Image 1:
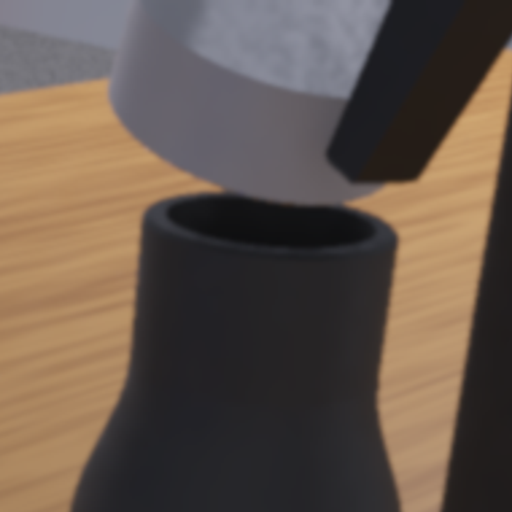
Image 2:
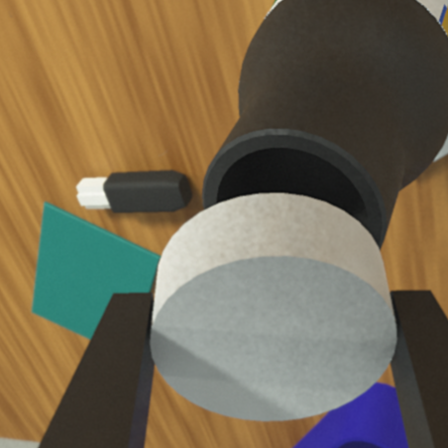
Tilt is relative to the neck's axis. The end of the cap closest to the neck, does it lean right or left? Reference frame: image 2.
It leans left.

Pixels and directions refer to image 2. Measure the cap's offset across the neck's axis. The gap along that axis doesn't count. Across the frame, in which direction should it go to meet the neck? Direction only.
left

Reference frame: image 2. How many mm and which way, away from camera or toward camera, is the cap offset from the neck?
4.0 mm away from the camera.
